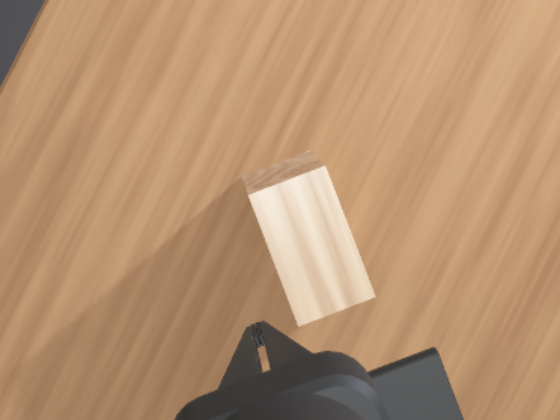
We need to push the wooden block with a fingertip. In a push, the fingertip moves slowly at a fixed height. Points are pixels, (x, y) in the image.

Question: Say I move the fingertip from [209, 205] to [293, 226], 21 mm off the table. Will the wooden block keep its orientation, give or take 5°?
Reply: No
